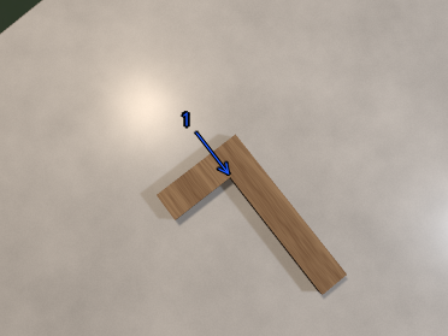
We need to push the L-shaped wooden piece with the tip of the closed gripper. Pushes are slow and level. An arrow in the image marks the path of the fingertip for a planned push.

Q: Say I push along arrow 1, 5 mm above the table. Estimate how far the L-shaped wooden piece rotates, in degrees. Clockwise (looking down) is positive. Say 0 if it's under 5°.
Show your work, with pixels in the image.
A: The push goes from [196, 132] to [228, 173].
In the image, it goes mostly down.
The center of mass is at [252, 204].
The push's line passes through the center of mass.
Pushing down, through the center of mass, slides it with almost no turn.
Answer: 0
